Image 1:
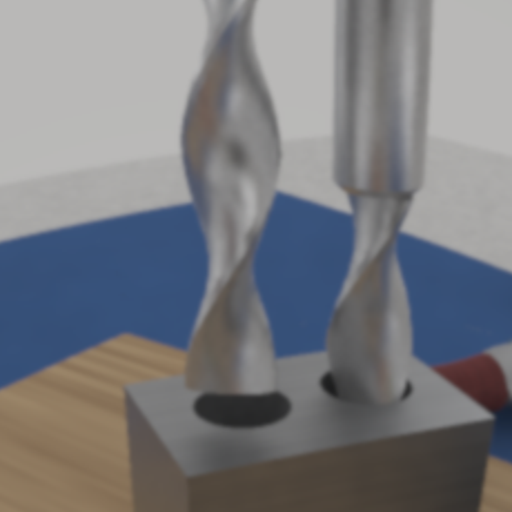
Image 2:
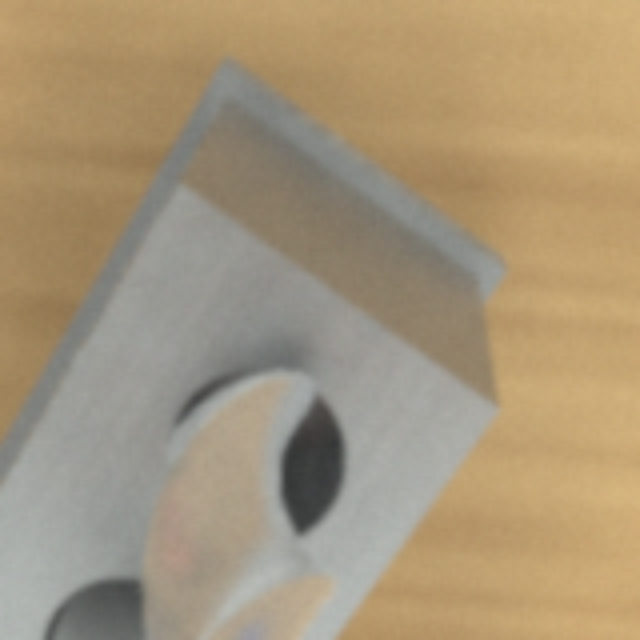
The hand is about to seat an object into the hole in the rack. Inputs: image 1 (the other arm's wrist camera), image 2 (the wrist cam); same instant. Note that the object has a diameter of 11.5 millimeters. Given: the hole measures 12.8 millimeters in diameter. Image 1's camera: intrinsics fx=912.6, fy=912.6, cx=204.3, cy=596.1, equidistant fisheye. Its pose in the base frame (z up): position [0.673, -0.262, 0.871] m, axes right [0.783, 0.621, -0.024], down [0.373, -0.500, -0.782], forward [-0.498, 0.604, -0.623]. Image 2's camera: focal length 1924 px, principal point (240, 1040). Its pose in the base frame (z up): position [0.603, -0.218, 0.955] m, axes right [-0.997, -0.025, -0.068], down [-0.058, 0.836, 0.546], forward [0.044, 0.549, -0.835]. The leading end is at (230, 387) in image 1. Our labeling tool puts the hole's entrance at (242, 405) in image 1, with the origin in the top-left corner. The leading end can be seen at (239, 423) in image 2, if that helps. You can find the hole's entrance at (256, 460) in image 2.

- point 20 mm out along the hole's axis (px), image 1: (241, 257)
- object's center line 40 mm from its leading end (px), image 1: (230, 58)
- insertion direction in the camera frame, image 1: [0.02, 0.78, 0.62]
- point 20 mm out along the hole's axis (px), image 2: (237, 554)
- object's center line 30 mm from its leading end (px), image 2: (239, 633)
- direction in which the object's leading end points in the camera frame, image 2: [0.00, -0.64, 0.77]
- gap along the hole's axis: 4 mm
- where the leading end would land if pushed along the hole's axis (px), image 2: (244, 406)
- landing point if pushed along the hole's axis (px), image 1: (231, 418)
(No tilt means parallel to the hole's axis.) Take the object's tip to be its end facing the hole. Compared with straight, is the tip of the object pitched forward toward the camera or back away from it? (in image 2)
The tip is pitched forward toward the camera.
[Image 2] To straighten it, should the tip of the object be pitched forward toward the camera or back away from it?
The tip should be pitched back away from the camera.
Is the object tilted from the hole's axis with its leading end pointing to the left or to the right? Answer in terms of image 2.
left
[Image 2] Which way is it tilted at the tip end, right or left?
left
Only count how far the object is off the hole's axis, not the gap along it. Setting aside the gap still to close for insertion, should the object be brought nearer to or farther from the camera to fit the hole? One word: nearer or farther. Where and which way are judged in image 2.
farther
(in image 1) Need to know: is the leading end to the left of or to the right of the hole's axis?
left
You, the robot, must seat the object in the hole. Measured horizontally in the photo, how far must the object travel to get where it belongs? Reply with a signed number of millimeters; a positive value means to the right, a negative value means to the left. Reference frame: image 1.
+1 mm
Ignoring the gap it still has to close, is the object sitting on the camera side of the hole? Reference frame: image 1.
Yes
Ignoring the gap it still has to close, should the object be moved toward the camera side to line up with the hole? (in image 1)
No
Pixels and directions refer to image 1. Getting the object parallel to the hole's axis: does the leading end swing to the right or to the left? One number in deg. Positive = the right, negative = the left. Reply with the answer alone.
1
